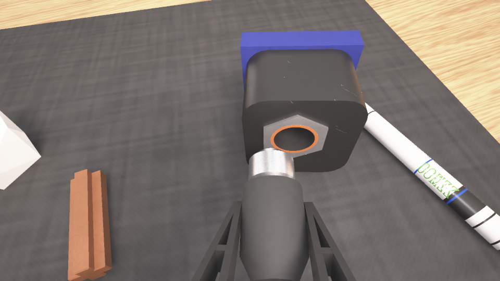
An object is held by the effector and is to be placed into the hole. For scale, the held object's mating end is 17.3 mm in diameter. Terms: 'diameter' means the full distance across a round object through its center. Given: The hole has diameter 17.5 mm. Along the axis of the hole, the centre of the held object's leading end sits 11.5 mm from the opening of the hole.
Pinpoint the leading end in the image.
[270, 156]

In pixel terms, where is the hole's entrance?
[294, 139]

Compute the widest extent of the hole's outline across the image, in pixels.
41

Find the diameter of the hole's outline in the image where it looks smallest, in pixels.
24

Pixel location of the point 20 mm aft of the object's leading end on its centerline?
[272, 205]

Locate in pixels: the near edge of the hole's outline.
[294, 127]

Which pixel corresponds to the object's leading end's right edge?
[286, 155]

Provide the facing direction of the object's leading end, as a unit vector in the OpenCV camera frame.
[0.02, -0.80, 0.60]

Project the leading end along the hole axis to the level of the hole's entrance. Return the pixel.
[270, 133]

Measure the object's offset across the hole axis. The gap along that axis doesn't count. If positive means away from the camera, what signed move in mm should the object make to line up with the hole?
+5 mm
